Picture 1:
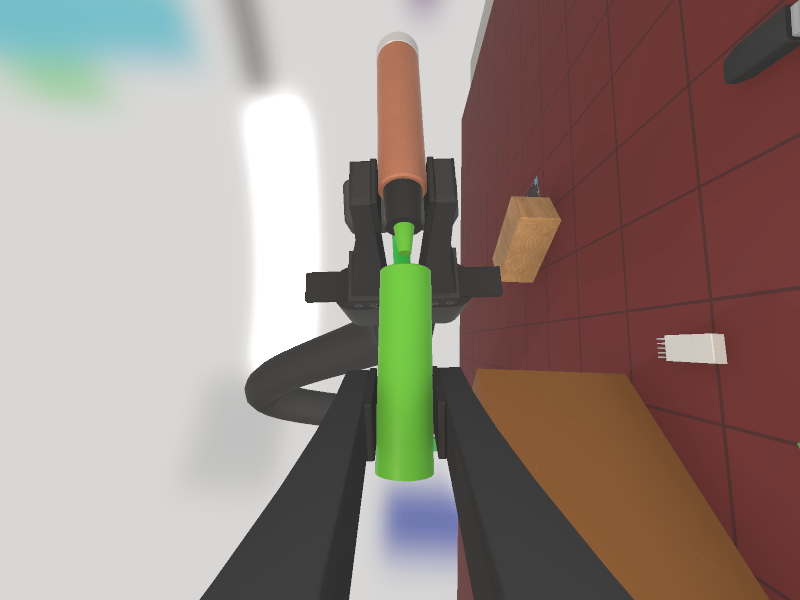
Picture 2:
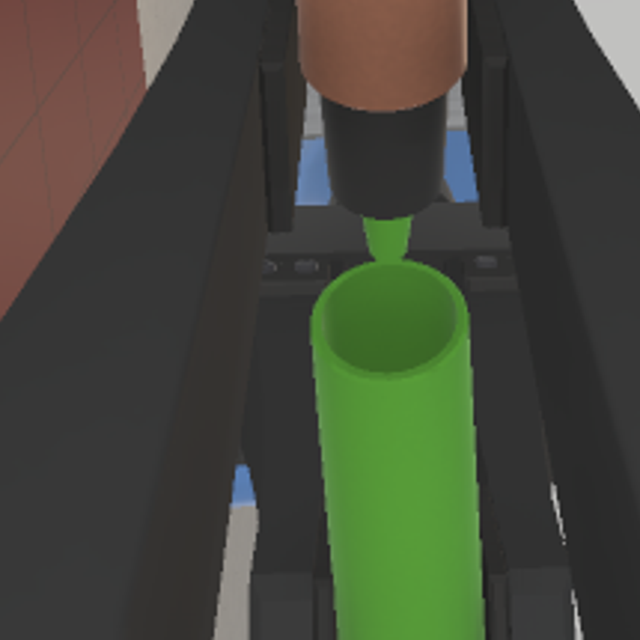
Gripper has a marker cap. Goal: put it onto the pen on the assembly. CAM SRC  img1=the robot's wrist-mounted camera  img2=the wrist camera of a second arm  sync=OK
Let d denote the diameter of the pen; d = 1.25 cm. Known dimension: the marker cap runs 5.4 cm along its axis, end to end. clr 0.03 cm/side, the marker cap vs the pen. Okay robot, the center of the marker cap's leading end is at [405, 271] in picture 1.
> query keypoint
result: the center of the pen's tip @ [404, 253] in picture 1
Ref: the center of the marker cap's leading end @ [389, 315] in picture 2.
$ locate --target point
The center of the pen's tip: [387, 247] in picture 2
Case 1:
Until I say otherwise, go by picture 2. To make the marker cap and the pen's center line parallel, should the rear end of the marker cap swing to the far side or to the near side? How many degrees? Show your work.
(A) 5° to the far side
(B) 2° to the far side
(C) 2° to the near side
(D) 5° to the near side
Leading end at [389, 315]
30 mm back along its center line: [406, 567]
If it were straight, that would be at [394, 540]
The difference has a component of 27.9 px to the near side
At about 10.63 px/mm, that's 27.9 / 10.63 = 2.6 mm
Its rear end leans asin(2.6 / 30) = 5° that way, so its leading end points to the far side
Answer: A
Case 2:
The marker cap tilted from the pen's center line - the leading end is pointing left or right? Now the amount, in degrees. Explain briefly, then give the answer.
Leading end at [389, 315]
30 mm back along its center line: [406, 567]
If it were straight, that would be at [394, 540]
The difference has a component of 11.5 px right
At about 9.63 px/mm, that's 11.5 / 9.63 = 1.2 mm
Its rear end leans asin(1.2 / 30) = 2° that way, so its leading end points left
Answer: 2° left
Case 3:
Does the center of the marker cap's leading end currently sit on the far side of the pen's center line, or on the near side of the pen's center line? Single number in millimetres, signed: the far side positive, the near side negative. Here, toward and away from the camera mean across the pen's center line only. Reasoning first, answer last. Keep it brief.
Picture 2: leading end at [389, 315], pen at [387, 247]
Picture 1: leading end at [405, 271], pen at [404, 253]
Let g be the gap along the axis, d the offset away from picture 2's camera, and s the offset to the right in picture 2
s ≈ 0.0 mm
In picture 2 it looks 5.8 mm out along the axis: 0.71 g - 0.7 d = 5.8
In picture 1 it looks 5.4 mm out along the axis: 0.89 g - 0.45 d - 0.01 s = 5.4
Solving: g = 3.9 mm, d = -4.4 mm
Answer: -4.4
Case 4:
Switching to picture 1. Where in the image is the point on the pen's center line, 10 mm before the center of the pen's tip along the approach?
[406, 285]
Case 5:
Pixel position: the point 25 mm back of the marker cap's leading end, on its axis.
[405, 356]
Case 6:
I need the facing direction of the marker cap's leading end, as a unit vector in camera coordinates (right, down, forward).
[0.01, -0.97, 0.24]
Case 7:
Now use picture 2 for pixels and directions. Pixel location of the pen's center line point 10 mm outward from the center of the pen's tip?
[389, 326]
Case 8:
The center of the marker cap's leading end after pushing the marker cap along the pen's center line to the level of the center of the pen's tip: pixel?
[388, 282]
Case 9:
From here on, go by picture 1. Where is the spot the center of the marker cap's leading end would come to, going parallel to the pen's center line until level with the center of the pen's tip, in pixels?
[405, 259]
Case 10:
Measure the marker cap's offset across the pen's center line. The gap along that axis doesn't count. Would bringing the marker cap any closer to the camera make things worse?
No
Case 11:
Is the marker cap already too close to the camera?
No
